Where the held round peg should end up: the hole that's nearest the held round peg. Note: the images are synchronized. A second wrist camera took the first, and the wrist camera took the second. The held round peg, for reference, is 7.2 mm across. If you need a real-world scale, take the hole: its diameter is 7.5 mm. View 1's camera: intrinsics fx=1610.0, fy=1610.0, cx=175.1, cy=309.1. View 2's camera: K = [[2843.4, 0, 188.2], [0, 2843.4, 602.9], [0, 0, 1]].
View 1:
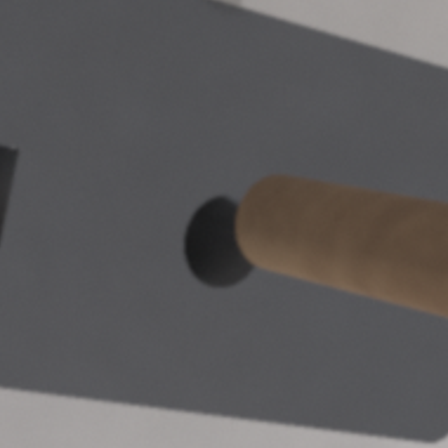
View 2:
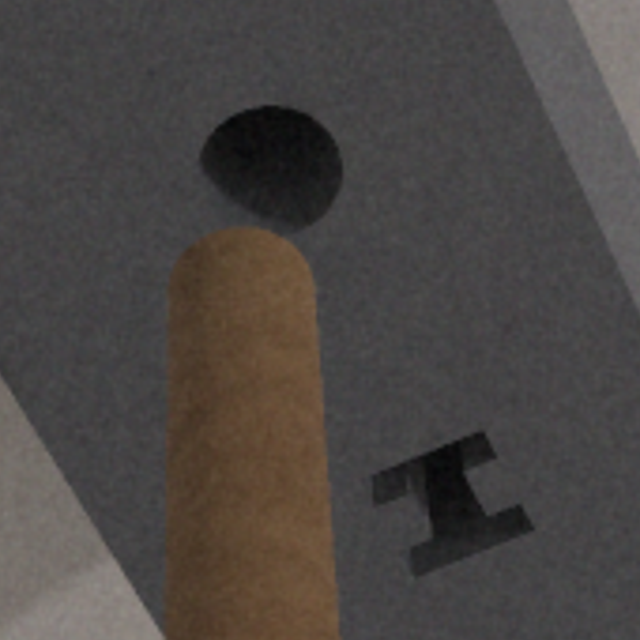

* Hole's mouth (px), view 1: (223, 241)
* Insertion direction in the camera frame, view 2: [0.00, -0.58, 0.81]
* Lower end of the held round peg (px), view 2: (241, 292)
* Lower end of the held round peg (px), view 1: (276, 222)
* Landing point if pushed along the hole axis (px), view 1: (216, 209)
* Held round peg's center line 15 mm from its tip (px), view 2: (246, 456)
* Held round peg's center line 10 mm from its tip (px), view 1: (357, 239)

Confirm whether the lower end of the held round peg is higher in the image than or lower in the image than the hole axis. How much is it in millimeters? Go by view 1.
Higher, 2.4 mm

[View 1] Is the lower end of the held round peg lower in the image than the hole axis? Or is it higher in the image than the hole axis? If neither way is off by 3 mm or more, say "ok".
ok
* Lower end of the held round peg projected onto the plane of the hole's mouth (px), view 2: (238, 211)
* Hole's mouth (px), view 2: (270, 172)

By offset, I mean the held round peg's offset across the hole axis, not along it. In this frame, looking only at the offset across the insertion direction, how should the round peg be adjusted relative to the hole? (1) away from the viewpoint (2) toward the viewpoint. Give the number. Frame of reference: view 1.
1

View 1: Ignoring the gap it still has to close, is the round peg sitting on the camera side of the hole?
Yes
